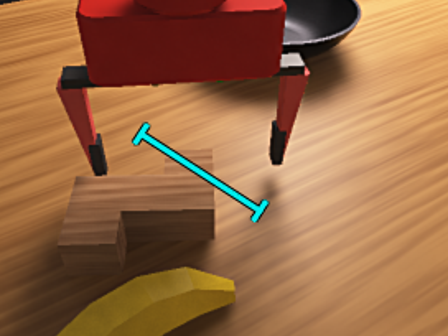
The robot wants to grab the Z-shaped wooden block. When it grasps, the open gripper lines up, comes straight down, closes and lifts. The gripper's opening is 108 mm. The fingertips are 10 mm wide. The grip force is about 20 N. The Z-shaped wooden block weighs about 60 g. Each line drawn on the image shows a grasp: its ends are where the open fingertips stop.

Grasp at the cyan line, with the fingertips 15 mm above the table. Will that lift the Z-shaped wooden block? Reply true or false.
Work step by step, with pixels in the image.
Open fingertips: (141, 133) and (259, 210)
Way in: clear.
The fingers overlap it by 11 mm from their tips.
They meet a corner or a slope.
That's too steep for friction to hold.
Answer: false
